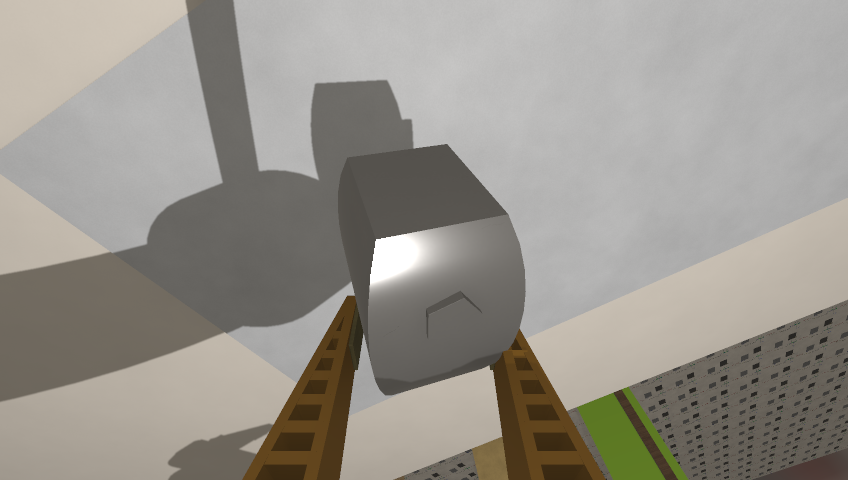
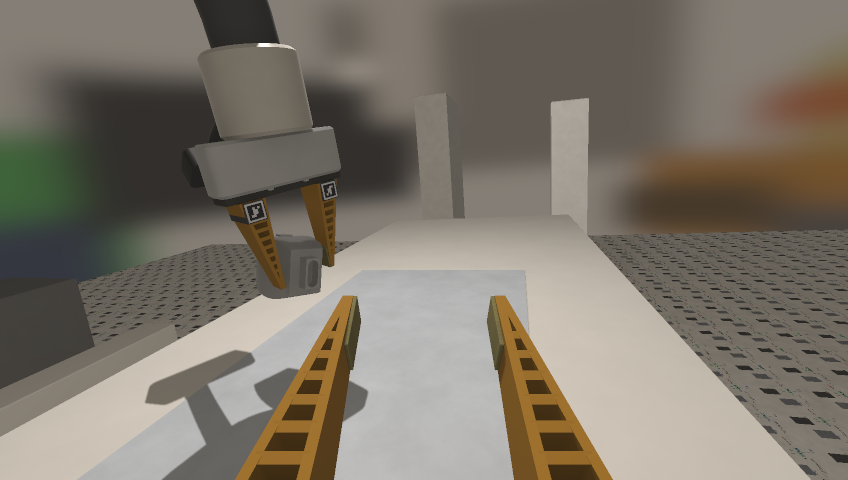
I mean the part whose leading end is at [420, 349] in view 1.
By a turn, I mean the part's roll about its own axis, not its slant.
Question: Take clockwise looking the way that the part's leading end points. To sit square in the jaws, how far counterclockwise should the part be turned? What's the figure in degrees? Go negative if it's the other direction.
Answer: -17.7
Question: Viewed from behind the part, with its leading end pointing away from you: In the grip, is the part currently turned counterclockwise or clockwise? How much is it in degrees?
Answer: 17.7 degrees counterclockwise
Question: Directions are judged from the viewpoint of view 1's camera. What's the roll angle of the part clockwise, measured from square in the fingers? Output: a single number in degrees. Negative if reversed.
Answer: -17.7
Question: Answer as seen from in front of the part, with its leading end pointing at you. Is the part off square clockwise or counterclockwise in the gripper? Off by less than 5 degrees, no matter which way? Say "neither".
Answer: Clockwise
